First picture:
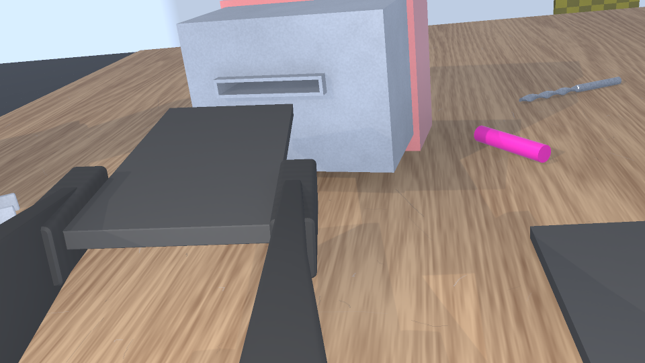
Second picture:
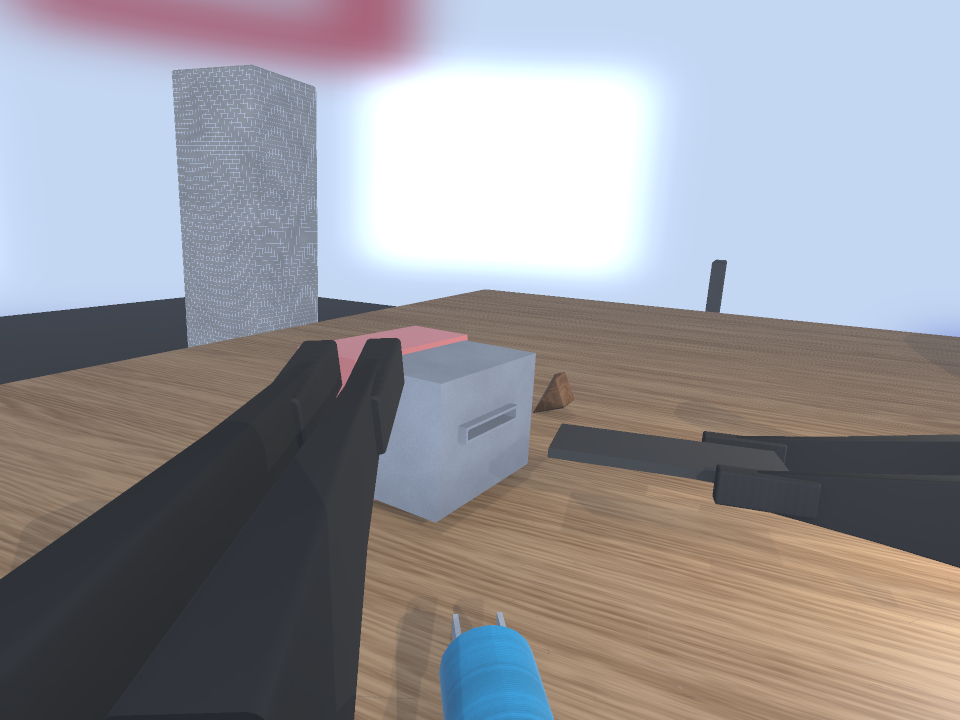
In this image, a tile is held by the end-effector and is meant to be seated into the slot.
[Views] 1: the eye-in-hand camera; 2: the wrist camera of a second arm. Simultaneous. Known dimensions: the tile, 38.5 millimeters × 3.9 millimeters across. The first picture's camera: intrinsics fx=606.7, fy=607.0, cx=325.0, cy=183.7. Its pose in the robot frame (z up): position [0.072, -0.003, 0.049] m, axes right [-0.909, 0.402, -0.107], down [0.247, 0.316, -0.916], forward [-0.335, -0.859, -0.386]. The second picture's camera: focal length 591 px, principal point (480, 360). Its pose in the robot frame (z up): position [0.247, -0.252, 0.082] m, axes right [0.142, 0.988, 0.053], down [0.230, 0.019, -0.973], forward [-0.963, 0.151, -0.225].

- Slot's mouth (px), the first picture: (266, 87)
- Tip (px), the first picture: (231, 111)
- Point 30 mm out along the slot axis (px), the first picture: (230, 112)
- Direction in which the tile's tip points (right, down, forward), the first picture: [0.00, -0.38, 0.92]
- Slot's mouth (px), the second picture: (493, 423)
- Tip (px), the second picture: (555, 439)
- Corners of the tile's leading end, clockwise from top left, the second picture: (561, 423), (560, 431), (547, 457), (548, 447)
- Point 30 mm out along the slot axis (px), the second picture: (557, 439)
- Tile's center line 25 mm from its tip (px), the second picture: (618, 447)
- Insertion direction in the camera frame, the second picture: [-0.84, -0.17, 0.52]
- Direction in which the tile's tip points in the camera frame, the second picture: [-0.96, -0.10, 0.25]
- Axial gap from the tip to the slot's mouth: 29.1 mm
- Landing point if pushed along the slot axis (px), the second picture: (493, 423)
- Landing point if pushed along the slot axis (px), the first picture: (267, 87)

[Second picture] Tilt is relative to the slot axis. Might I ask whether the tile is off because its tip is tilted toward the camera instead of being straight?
Yes

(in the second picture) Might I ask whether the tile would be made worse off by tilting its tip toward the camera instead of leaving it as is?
Yes

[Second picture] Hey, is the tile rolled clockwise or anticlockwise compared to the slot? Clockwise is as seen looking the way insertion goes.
Clockwise

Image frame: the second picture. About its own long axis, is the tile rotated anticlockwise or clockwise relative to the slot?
Clockwise

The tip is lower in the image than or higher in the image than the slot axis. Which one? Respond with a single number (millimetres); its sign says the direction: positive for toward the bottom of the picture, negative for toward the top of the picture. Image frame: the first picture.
-0.1

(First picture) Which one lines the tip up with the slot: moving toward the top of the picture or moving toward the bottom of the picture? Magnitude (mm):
0.1 mm down
